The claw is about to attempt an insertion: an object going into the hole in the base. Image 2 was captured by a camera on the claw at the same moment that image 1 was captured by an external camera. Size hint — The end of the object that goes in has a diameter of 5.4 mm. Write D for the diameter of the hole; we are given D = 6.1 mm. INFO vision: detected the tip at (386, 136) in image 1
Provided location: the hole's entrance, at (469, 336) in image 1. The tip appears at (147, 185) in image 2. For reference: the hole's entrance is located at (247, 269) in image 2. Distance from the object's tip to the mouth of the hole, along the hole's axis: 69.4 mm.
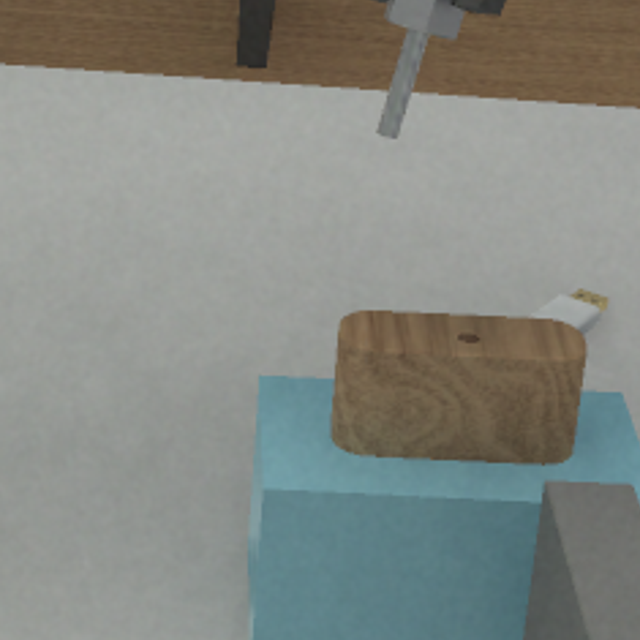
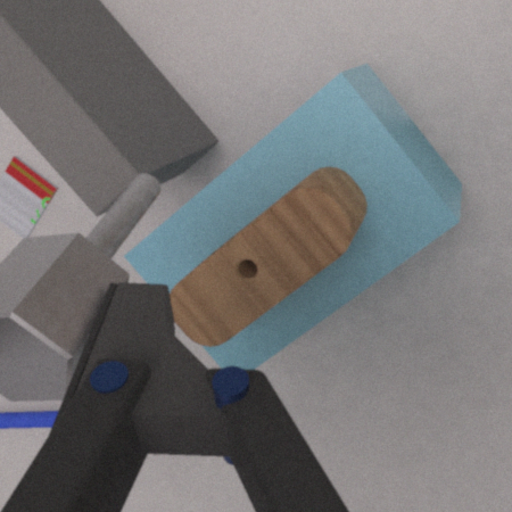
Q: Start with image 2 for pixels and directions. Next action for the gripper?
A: Tilt the object's back end 20° toward the top of the picture, pivoting on its tip. Move the object 4.6 mm to the left and 42.1 mm toward the bottom of the picture. Then slide it straight in.
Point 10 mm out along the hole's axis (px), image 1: (472, 303)
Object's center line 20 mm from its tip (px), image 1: (410, 57)
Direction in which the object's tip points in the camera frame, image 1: [-0.27, 0.95, 0.18]
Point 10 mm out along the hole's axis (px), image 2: (236, 281)
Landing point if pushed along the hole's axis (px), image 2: (256, 132)
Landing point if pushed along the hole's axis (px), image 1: (364, 383)
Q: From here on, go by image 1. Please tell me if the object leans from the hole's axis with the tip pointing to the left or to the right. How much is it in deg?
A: Left, 11°
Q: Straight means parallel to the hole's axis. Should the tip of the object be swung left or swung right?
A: It should be swung right.
